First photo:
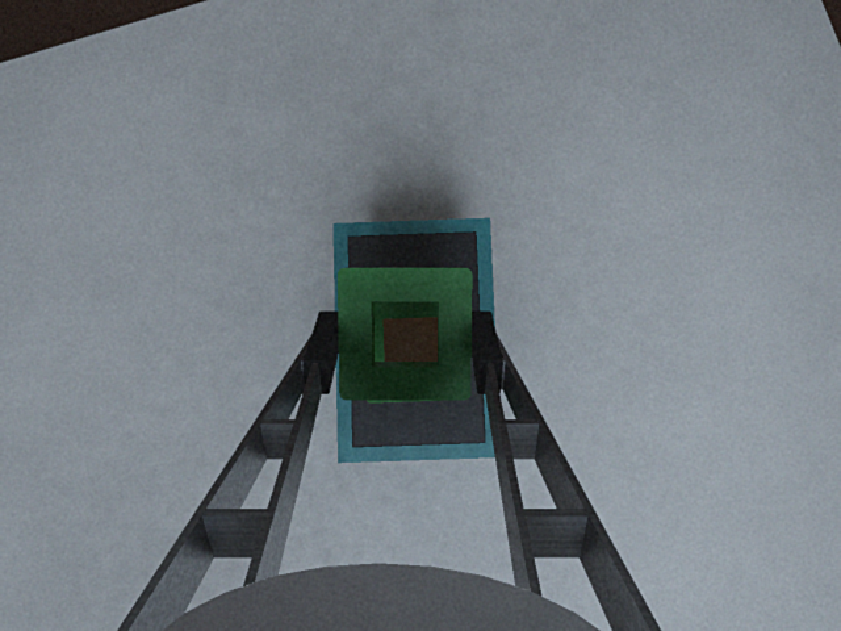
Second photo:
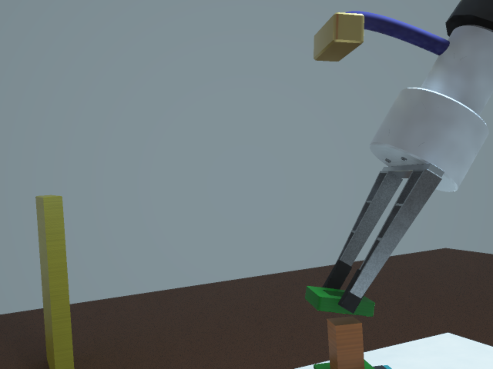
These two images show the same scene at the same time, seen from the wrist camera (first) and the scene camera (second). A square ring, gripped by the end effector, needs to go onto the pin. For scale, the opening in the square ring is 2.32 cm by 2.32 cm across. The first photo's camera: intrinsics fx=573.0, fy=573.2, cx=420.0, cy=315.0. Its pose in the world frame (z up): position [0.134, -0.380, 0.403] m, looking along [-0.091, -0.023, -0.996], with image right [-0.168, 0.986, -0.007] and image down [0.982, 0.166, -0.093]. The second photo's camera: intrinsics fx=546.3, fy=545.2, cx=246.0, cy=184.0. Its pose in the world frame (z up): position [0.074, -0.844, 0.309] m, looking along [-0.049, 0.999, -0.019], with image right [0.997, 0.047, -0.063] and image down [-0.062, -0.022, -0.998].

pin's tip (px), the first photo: (413, 347)
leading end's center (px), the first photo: (405, 330)
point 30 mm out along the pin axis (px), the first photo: (411, 343)
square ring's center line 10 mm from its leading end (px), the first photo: (405, 334)
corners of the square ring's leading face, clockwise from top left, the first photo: (341, 267), (469, 267), (468, 392), (343, 392)
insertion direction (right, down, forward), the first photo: [0.01, 0.09, 1.00]
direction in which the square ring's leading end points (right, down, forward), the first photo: [0.00, -0.11, 0.99]
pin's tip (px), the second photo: (344, 320)
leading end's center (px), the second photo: (337, 307)
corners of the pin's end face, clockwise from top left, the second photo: (327, 318), (352, 316), (361, 322), (335, 325)
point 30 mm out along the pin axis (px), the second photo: (342, 285)
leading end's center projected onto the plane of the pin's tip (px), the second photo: (338, 322)
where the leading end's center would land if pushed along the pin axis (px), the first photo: (406, 332)
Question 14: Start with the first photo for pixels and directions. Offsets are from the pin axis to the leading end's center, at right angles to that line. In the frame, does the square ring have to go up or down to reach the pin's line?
It has to go down in the frame.
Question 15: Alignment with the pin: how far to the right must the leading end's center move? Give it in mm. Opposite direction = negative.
2.4
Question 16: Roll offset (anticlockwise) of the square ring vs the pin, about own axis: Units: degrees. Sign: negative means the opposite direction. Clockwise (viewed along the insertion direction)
-2
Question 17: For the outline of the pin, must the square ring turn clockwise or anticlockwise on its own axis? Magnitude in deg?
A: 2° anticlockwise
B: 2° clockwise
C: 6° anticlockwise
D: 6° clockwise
A
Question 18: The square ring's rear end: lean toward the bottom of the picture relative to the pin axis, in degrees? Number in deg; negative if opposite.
11
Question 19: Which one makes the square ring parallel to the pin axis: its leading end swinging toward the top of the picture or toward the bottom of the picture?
down
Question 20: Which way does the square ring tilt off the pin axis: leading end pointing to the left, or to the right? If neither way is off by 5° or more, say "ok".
ok
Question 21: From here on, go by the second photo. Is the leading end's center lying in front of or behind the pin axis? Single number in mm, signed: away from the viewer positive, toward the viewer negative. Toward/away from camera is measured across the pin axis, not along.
-3.9
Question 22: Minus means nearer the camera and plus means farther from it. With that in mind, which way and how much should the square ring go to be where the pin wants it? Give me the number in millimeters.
+3.9 mm
